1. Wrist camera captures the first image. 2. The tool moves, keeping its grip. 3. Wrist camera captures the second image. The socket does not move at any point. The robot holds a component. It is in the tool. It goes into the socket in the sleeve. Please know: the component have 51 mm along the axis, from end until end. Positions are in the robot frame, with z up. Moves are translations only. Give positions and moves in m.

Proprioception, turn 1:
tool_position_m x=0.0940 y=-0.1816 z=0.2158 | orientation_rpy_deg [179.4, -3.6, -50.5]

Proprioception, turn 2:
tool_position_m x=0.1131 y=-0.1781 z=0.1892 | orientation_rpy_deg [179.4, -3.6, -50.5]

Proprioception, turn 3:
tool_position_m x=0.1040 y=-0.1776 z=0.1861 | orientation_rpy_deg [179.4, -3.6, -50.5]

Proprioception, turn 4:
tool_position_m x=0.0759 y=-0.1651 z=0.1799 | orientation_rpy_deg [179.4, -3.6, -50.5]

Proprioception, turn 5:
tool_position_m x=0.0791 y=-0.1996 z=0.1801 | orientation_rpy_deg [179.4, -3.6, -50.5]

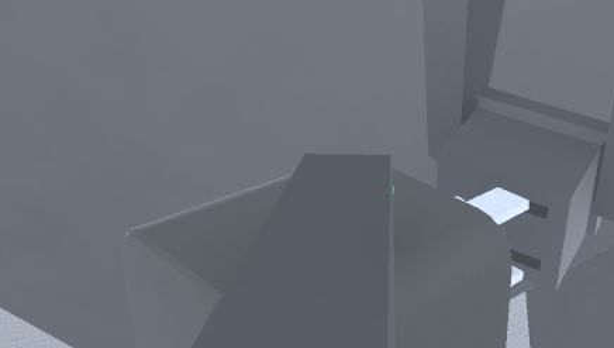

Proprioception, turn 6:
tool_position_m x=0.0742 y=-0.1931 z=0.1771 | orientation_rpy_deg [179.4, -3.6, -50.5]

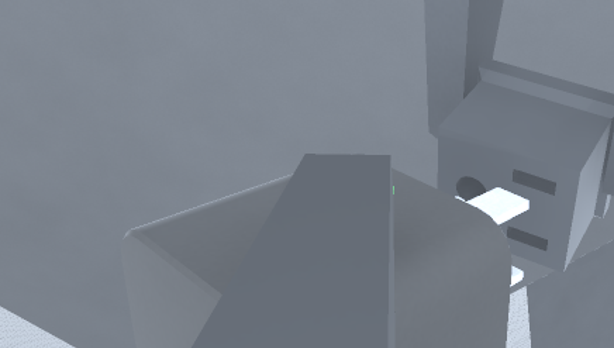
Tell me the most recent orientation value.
[179.4, -3.6, -50.5]
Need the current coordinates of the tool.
x=0.0742 y=-0.1931 z=0.1771
